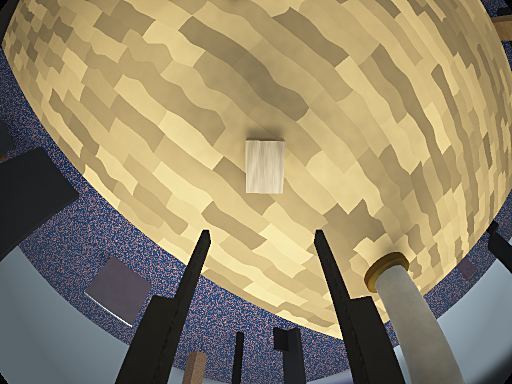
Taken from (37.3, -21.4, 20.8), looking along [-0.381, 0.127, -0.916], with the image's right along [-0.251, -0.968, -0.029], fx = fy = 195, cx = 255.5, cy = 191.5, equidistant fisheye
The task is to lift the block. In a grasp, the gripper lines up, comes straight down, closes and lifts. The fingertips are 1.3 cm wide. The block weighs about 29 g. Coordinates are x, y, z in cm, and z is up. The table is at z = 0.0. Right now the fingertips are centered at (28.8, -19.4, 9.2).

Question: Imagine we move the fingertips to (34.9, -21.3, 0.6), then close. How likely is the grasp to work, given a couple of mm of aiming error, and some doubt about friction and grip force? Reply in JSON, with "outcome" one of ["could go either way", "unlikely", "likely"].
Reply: {"outcome": "could go either way"}

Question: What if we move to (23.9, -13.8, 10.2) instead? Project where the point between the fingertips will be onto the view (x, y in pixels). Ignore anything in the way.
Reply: (214, 294)

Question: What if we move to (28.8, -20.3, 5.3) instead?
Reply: (272, 209)

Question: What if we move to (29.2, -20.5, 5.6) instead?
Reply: (273, 206)

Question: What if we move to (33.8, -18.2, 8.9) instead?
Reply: (226, 176)
